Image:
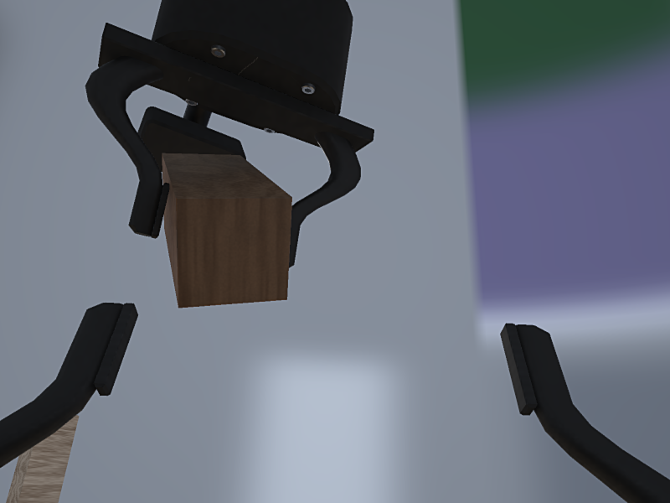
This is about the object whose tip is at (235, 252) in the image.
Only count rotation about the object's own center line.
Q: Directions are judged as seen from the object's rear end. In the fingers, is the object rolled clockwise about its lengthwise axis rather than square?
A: Yes
